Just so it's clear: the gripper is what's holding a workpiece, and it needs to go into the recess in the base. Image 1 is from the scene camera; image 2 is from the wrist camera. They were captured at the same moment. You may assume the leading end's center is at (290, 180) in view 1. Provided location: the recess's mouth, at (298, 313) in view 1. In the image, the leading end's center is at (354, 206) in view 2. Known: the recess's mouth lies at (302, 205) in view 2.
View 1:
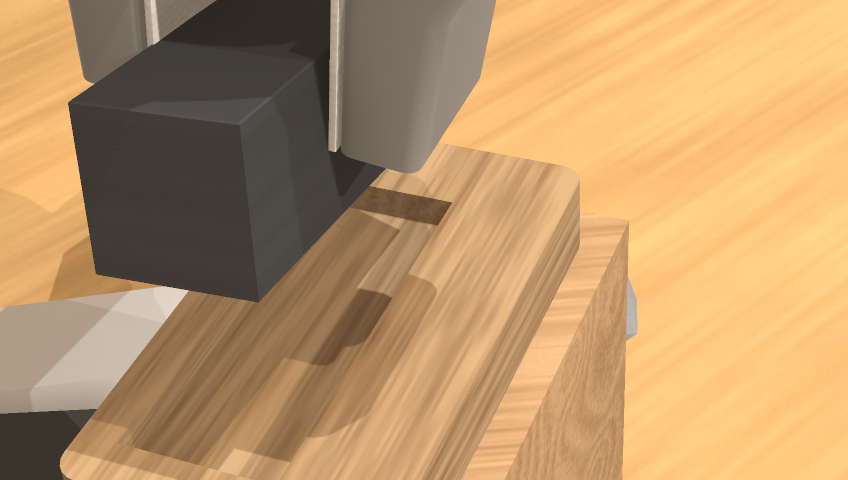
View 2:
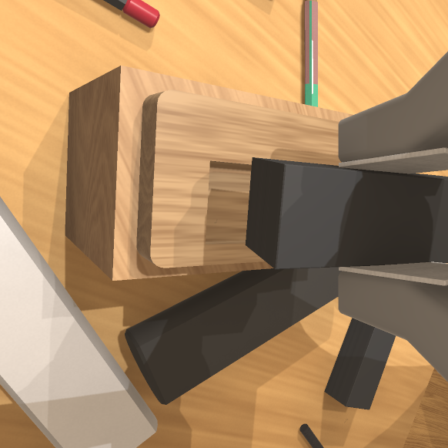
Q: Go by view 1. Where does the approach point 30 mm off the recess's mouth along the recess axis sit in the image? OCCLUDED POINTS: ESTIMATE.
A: (271, 131)
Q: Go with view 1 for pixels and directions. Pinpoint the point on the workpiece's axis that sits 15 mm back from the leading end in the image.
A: (280, 68)
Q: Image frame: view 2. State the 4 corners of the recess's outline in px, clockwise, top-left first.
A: (210, 160), (375, 176), (369, 239), (205, 244)
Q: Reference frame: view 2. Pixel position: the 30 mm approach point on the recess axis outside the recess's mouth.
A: (366, 217)
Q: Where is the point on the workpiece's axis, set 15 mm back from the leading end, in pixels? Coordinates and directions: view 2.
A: (385, 216)
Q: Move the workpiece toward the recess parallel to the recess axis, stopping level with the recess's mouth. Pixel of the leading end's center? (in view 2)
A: (305, 198)
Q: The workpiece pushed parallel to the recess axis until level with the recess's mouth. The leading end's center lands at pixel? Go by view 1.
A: (310, 321)
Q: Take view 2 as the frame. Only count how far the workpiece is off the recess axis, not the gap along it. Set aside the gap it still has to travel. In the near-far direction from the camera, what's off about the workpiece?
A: It's too far from the camera.
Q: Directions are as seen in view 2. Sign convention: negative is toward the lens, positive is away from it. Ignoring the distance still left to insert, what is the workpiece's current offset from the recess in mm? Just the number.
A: 0.7
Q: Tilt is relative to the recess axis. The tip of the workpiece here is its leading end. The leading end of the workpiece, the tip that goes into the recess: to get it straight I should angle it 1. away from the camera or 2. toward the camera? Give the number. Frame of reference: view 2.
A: 2
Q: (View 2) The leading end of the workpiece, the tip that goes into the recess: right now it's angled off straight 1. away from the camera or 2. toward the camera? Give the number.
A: 1
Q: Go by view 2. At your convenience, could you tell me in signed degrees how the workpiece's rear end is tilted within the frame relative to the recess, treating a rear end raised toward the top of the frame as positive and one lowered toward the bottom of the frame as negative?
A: -4.5°
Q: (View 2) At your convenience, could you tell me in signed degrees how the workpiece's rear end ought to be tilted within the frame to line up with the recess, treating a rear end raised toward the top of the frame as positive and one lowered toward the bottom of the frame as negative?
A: +4.5°
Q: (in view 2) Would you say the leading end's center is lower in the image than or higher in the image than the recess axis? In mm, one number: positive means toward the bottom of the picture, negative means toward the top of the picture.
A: -2.4
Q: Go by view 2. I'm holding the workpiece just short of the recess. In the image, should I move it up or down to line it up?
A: down
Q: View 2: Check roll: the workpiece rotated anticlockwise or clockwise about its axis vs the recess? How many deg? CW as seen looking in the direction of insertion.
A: 0.5° anticlockwise
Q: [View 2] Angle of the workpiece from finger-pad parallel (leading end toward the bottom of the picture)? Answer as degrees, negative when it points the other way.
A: -10.0
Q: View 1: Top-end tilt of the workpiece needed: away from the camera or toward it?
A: The top end needs tilting 10.5° toward the camera.
